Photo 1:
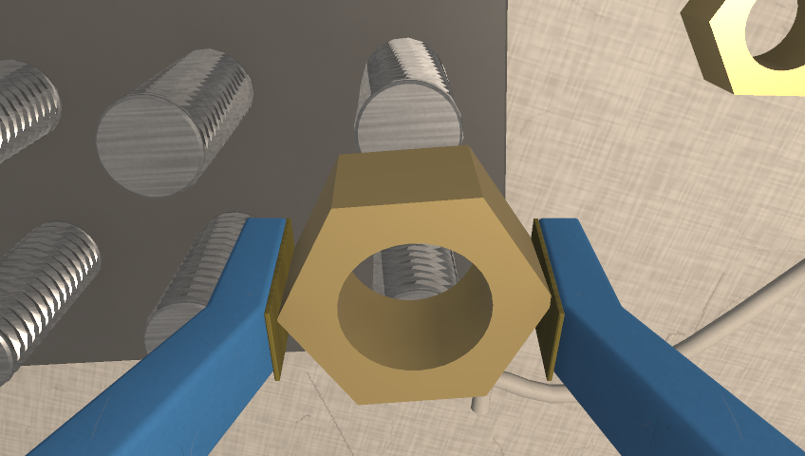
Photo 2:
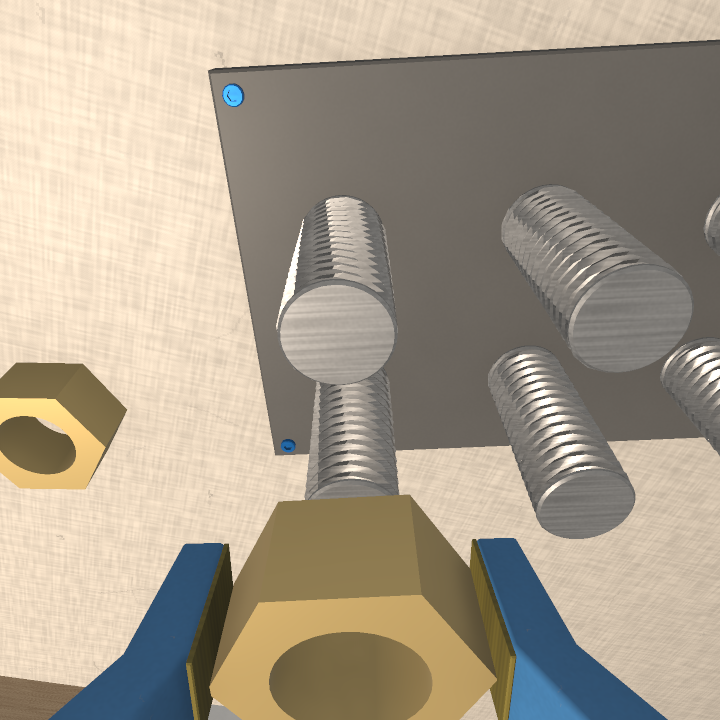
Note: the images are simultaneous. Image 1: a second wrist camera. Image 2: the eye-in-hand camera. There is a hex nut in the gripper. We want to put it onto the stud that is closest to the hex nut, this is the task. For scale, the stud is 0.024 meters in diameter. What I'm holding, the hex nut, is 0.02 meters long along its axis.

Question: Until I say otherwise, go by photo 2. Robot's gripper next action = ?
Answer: Swing the hex nut's tail end 5 degrees further from the camera, pivoting on its leading end. Move the hex nut 13.4 mm further from the camera. Then slide it straight on.
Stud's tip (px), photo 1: x=409, y=135
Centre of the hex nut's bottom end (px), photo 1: x=410, y=245
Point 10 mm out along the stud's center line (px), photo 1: x=410, y=149
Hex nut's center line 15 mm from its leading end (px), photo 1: x=413, y=291
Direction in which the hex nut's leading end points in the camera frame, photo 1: [-0.02, -0.49, 0.87]
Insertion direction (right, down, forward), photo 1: [-0.02, -0.41, 0.91]
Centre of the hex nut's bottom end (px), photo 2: x=352, y=577
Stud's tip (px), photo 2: x=352, y=517
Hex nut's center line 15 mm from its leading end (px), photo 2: x=351, y=652
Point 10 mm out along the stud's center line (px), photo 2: x=352, y=552
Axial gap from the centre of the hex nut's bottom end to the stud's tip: 26.1 mm
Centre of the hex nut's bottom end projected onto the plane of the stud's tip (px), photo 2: x=353, y=476
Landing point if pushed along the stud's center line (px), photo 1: x=407, y=193
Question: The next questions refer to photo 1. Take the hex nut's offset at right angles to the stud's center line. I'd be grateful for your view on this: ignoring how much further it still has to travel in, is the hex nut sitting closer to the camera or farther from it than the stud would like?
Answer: farther
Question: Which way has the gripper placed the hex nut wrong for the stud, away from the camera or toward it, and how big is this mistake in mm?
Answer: Away from the camera, 13.3 mm.
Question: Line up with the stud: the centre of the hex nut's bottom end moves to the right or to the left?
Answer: Right
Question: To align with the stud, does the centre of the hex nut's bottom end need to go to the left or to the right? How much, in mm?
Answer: 1.2 mm right
